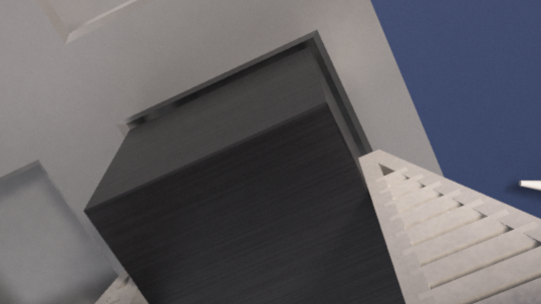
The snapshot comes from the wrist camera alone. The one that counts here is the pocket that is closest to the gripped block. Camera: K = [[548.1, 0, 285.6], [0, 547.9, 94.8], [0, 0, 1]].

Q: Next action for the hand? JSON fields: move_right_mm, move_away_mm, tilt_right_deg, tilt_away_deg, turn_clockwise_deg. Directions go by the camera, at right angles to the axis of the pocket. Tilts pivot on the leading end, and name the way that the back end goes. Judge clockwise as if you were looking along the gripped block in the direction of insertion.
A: {"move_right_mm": 0.3, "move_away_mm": 0.6, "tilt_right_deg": 0, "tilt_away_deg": 0, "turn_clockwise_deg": 0}
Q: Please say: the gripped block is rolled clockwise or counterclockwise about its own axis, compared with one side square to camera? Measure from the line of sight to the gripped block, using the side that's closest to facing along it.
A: Counterclockwise
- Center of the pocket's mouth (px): (263, 168)
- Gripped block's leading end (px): (262, 168)
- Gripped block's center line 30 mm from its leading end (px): (261, 247)
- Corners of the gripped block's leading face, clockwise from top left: (130, 129), (309, 45), (385, 206), (221, 274)
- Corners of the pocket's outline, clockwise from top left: (124, 126), (313, 38), (392, 207), (221, 278)
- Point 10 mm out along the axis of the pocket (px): (263, 190)
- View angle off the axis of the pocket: 28 deg
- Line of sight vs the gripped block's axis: 28 deg
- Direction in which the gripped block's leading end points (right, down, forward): [-0.04, -0.34, 0.94]
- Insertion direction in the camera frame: [-0.04, -0.34, 0.94]
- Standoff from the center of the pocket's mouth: 1.5 mm
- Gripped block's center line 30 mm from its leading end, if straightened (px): (261, 247)
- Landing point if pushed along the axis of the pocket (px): (262, 166)
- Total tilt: 0 deg
